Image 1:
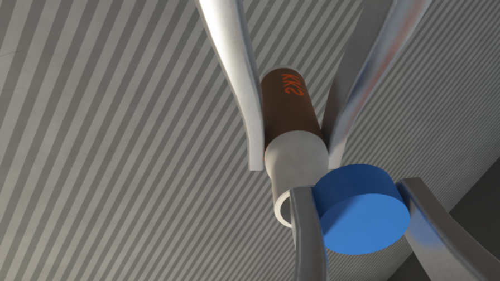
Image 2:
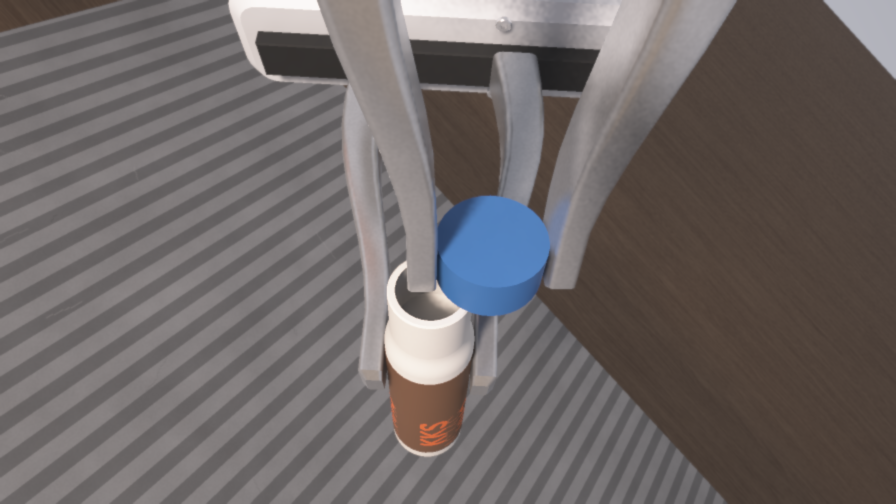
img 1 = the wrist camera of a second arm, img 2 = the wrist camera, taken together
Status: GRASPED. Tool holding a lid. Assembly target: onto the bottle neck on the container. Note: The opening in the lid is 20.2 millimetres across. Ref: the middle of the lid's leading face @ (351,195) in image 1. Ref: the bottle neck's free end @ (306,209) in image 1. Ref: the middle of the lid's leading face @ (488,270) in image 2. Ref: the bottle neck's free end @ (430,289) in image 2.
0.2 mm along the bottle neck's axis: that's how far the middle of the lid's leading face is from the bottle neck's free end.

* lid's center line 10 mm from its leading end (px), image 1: (361,222)
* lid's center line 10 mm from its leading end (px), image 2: (492,243)
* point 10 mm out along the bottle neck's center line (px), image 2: (431,263)
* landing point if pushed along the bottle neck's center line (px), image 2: (487,270)
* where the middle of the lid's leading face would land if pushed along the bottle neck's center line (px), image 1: (351,194)

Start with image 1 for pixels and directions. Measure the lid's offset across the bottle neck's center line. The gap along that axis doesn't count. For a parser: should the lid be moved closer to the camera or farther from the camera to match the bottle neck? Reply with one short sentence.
It should be moved farther from the camera.

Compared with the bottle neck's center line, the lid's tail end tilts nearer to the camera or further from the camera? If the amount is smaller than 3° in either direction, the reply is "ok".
ok

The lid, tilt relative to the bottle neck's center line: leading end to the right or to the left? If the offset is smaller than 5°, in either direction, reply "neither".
neither

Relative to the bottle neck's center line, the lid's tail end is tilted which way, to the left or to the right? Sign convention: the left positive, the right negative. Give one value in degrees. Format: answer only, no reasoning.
0.0
